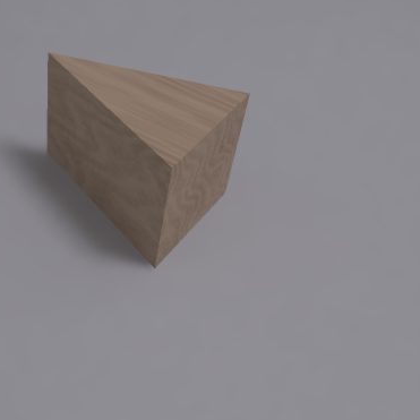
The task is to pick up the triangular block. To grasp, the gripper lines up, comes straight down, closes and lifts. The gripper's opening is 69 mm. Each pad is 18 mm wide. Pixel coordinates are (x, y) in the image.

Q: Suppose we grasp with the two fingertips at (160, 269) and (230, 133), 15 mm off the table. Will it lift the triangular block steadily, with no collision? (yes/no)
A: yes
